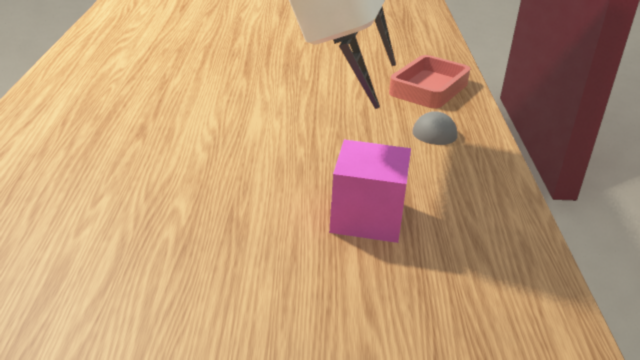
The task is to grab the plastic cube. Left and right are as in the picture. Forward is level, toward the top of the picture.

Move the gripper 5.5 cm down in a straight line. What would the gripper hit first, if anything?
Nothing
